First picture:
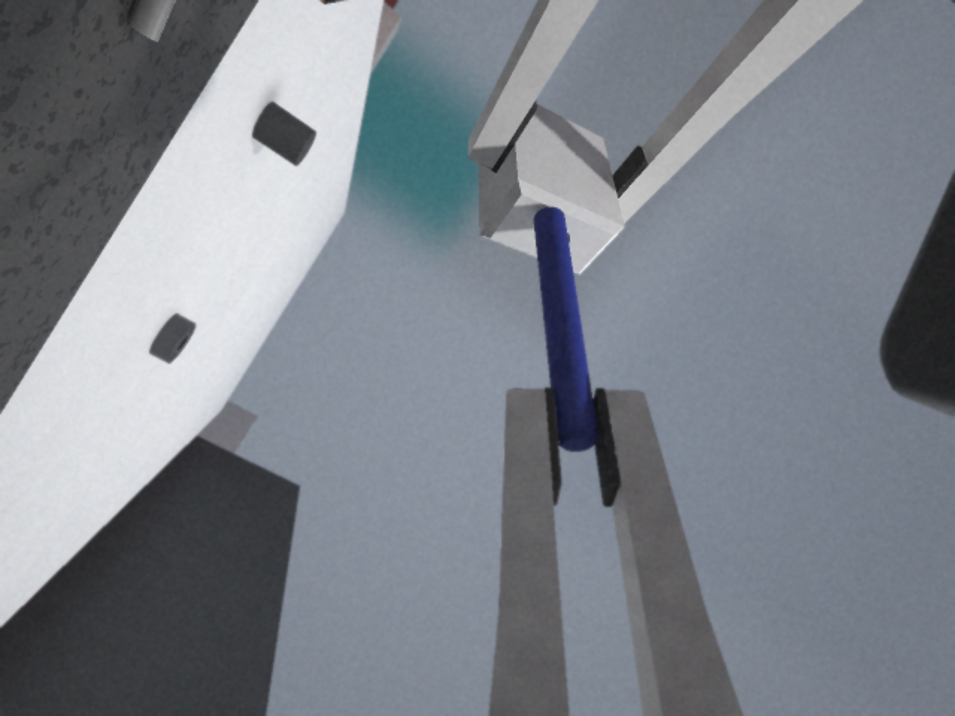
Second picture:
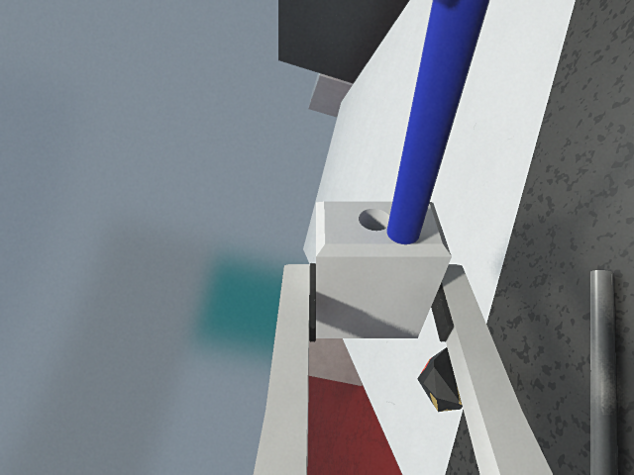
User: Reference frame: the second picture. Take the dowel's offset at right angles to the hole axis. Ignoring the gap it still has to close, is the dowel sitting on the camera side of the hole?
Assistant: Yes

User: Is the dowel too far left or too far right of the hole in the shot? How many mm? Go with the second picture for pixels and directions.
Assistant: Right, 7.2 mm

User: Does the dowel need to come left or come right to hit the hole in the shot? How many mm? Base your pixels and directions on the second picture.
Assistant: Left, 7.2 mm

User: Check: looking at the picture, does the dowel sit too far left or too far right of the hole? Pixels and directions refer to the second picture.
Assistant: Too far right
